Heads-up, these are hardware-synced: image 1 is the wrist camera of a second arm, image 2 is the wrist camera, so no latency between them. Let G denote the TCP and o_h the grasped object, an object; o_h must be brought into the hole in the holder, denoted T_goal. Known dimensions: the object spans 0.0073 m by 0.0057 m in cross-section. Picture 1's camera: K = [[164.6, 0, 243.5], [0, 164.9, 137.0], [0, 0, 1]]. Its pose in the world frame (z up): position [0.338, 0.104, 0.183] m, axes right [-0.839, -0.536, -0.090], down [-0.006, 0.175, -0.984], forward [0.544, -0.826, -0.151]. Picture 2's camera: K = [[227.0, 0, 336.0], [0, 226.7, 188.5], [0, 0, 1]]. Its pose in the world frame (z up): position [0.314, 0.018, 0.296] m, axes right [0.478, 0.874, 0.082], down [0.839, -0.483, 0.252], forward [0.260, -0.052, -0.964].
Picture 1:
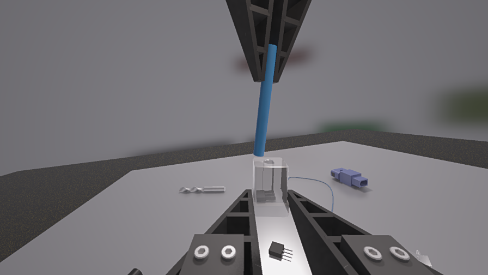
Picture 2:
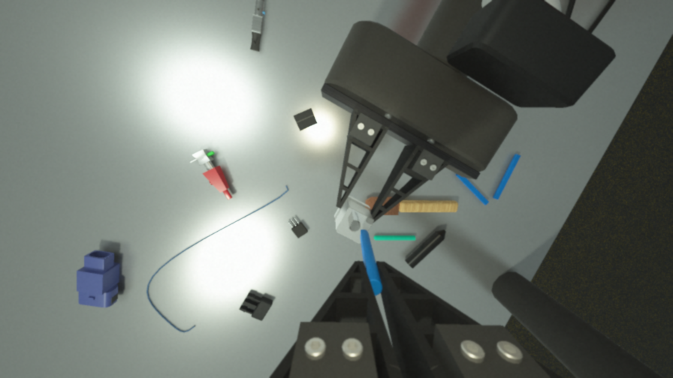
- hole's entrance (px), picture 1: [269, 161]
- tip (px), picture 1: [258, 155]
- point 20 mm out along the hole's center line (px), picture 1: [270, 131]
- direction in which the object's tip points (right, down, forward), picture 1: [-0.09, 0.98, 0.19]
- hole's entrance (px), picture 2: [354, 225]
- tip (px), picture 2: [363, 234]
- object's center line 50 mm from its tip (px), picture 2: [369, 268]
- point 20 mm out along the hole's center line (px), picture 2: [357, 237]
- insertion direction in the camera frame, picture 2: [0.00, -0.20, 0.98]
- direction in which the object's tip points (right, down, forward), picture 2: [0.06, -0.13, 0.99]
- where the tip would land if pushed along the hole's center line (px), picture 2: [362, 232]
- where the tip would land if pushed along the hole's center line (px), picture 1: [258, 160]

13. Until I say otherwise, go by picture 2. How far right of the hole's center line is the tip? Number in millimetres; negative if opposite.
4.3

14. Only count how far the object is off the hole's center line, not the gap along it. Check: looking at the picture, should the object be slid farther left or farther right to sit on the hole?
Farther left

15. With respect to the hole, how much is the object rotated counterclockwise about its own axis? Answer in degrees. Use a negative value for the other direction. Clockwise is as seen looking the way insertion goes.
27

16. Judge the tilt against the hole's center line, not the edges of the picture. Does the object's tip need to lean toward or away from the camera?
It needs to lean toward the camera.

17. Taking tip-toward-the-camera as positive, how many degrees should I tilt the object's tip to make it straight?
5 degrees

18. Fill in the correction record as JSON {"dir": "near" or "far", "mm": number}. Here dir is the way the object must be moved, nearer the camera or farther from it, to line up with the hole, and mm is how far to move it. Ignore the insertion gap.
{"dir": "near", "mm": 5.9}

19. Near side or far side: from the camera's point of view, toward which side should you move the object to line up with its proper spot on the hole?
Near side

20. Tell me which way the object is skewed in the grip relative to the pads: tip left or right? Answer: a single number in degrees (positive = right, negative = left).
3
